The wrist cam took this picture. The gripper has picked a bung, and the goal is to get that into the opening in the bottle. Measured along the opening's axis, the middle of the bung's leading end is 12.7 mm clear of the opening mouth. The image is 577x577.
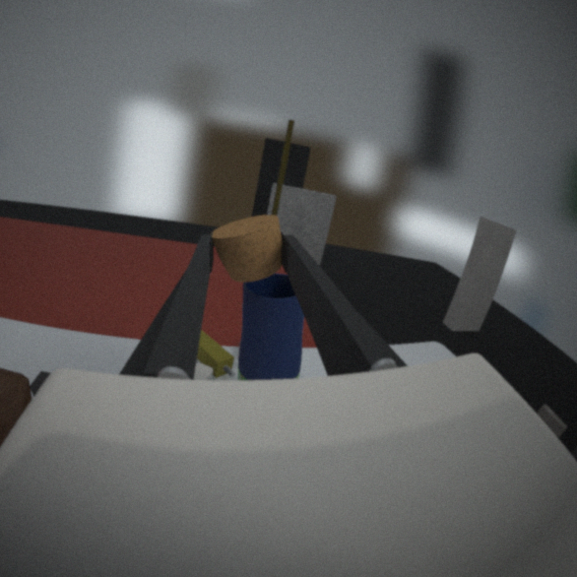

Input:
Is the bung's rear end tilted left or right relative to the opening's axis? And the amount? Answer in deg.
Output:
left, 15 deg

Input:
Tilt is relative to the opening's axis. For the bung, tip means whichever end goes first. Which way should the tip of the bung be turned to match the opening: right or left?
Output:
Left

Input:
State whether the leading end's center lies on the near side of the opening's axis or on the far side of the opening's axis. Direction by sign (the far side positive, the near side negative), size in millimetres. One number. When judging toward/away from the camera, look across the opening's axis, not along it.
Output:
-11

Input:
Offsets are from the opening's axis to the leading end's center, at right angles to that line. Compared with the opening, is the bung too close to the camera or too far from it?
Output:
Too close

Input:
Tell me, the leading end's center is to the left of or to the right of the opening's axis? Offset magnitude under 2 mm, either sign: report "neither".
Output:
left
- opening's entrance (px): (275, 285)
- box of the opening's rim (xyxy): [246, 274, 304, 298]
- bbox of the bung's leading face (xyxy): [230, 259, 281, 282]
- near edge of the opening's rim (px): (275, 298)
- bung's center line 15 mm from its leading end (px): (248, 243)
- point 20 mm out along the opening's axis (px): (277, 251)
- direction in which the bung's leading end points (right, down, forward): [0.26, 0.92, 0.28]
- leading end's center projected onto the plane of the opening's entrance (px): (255, 292)
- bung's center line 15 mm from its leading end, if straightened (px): (256, 242)
